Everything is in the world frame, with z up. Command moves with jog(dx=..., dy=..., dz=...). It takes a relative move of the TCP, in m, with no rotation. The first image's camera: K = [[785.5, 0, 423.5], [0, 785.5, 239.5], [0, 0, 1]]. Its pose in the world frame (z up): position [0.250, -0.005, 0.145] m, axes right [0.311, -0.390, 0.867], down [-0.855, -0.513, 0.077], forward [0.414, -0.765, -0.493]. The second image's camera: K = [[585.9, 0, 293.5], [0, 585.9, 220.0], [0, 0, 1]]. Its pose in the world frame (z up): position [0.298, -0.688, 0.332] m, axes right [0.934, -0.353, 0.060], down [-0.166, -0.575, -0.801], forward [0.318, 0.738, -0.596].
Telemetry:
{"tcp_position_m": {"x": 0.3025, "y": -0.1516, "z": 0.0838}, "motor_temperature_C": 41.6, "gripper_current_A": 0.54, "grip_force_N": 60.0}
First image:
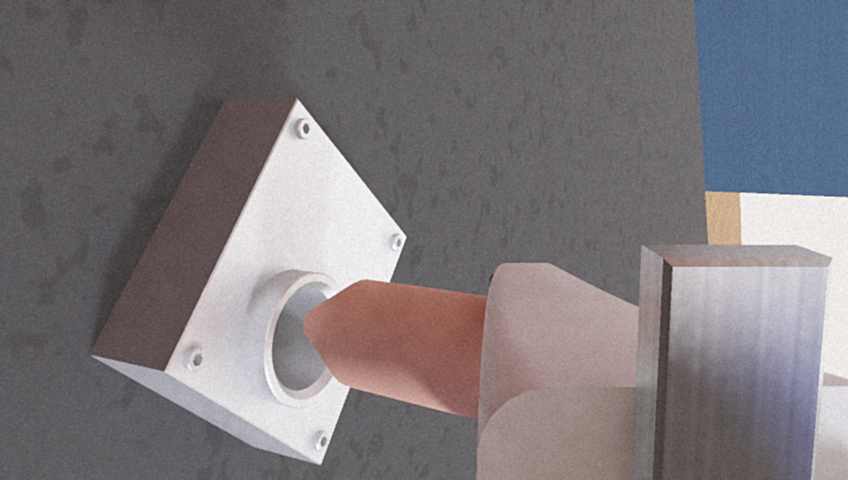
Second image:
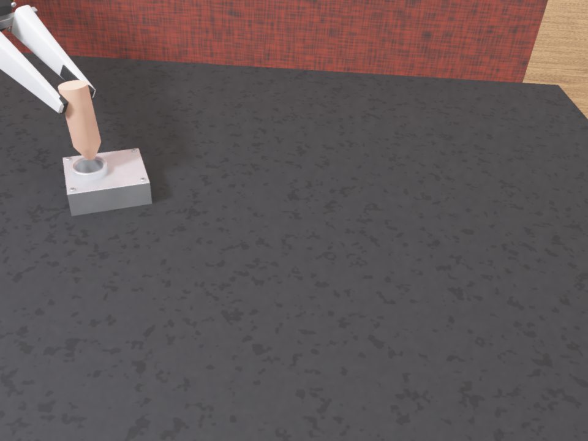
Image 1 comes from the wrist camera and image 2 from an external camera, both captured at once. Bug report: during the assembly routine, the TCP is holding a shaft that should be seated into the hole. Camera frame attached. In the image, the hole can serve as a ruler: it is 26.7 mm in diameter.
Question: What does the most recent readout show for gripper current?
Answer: 0.54 A
